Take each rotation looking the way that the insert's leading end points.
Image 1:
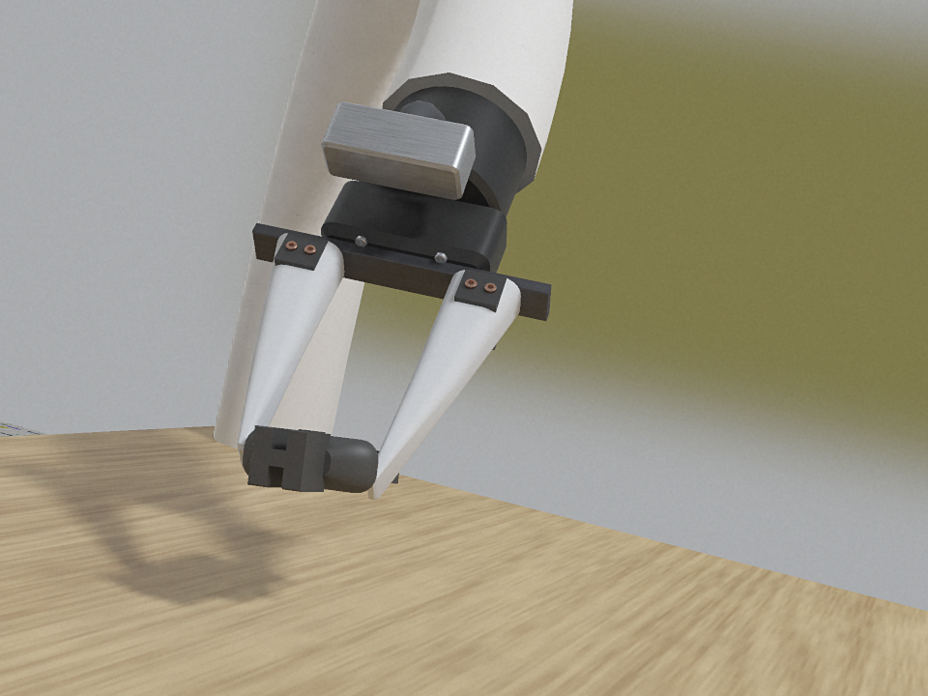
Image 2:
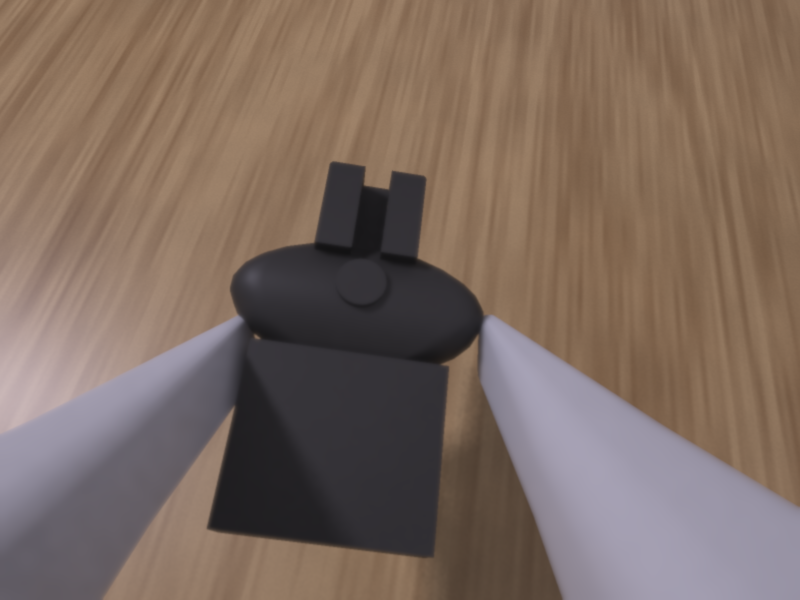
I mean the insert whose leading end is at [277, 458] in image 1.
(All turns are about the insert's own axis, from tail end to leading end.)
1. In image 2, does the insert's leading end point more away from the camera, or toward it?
Away
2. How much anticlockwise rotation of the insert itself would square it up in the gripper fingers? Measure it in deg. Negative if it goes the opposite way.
6
